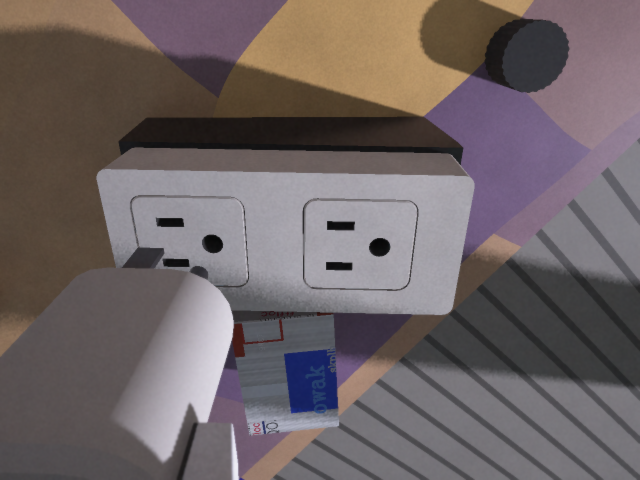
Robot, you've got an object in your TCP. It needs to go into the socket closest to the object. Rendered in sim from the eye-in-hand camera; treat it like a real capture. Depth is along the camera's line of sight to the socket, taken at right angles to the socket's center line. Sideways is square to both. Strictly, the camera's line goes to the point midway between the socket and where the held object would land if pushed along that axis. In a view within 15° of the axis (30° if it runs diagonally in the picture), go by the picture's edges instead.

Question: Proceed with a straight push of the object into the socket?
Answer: Yes. It's lined up and straight, so push it straight in.
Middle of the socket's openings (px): [191, 243]
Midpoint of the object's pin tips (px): [176, 272]
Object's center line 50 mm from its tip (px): [75, 445]
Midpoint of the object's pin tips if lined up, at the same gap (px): [175, 270]
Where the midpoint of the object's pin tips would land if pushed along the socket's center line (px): [191, 245]
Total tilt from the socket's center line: 0.3°
